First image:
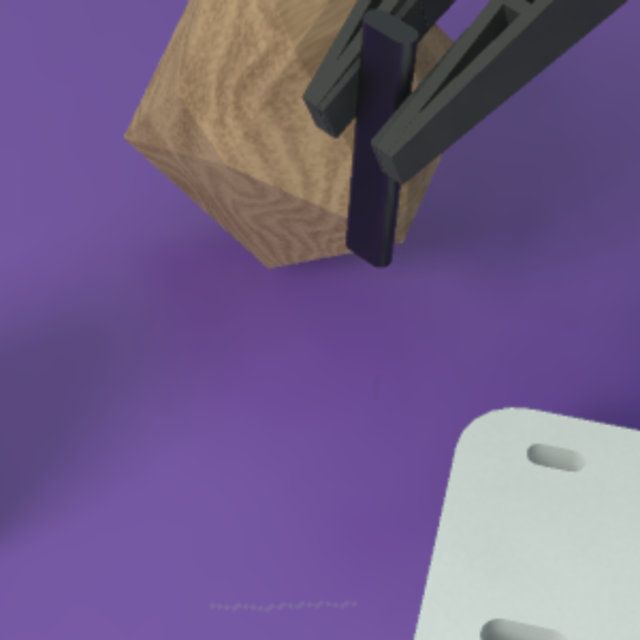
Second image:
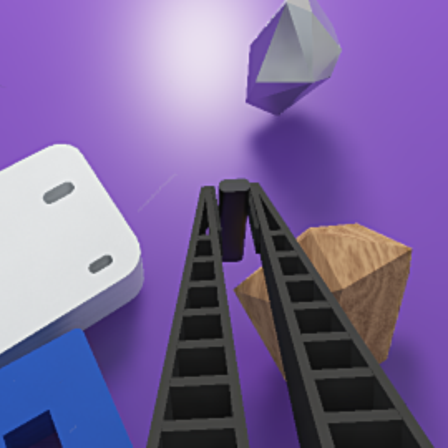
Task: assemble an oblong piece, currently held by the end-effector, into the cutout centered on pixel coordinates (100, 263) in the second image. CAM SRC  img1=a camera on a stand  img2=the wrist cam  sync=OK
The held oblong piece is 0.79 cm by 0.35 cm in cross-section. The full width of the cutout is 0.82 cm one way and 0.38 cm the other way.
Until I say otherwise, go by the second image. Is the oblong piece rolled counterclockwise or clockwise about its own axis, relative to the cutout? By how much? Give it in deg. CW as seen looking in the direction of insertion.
30° clockwise
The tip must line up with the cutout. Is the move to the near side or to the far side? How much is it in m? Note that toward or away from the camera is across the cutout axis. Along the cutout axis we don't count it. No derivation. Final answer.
0.0062 m to the far side
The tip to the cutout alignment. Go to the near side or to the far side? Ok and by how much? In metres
0.0062 m to the far side
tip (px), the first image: (368, 251)
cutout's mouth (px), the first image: (555, 457)
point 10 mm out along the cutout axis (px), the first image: (568, 412)
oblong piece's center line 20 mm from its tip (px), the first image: (379, 143)
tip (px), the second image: (229, 256)
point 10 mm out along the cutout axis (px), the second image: (96, 248)
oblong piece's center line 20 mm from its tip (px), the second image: (232, 222)
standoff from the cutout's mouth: 0.0091 m
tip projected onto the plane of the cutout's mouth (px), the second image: (228, 270)
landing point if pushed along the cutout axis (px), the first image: (364, 295)
